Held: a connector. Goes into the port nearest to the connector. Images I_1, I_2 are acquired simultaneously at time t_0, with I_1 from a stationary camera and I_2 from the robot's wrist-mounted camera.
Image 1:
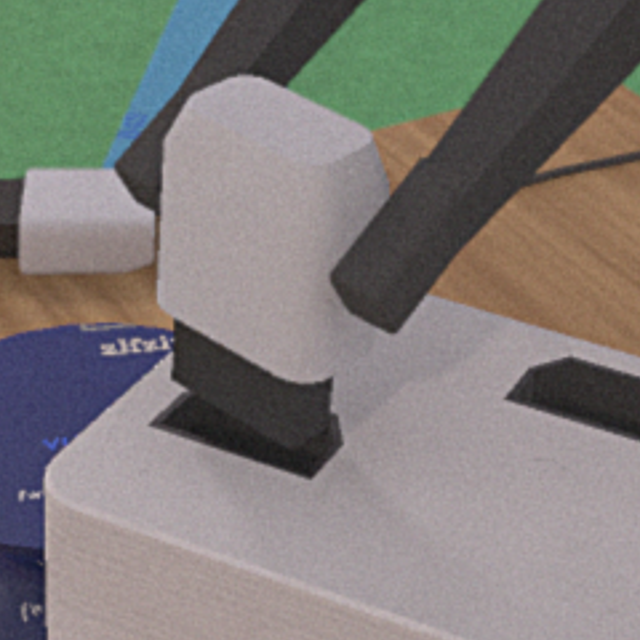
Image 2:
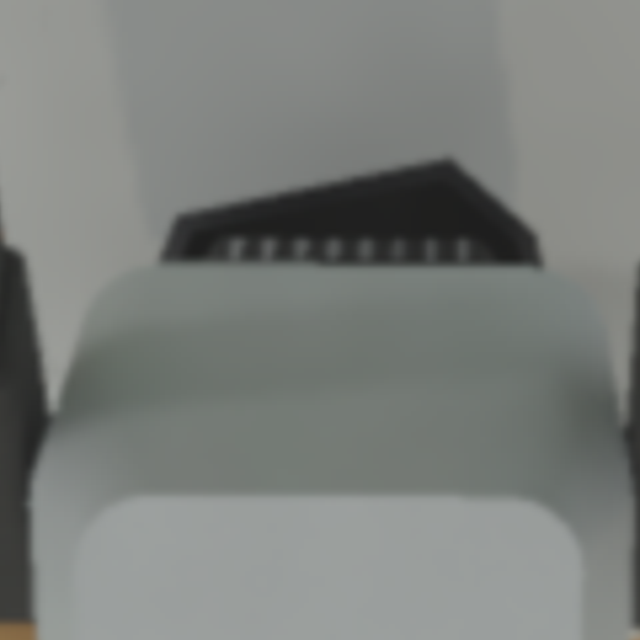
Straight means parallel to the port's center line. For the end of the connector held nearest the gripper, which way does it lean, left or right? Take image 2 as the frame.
right

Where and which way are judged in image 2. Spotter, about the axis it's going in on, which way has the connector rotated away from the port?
Clockwise

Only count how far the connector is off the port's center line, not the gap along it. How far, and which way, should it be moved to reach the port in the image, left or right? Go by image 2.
1 mm left
